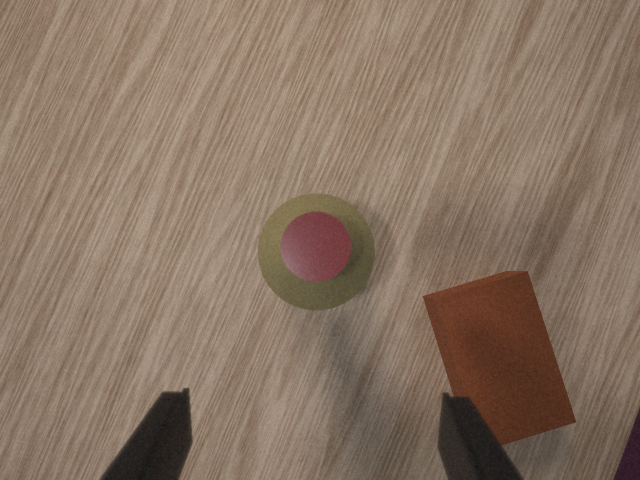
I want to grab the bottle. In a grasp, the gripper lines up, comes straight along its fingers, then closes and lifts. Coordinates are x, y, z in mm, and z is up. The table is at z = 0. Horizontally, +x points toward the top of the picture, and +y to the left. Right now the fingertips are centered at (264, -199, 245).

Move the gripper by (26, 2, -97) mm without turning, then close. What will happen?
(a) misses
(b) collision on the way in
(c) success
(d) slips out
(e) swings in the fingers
d

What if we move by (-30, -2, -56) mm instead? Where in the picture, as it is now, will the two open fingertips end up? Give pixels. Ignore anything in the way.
(236, 456) and (405, 459)

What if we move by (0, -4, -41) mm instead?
(237, 377) and (420, 380)

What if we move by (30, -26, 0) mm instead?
(306, 282) and (550, 287)

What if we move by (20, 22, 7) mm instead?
(82, 332) and (345, 336)
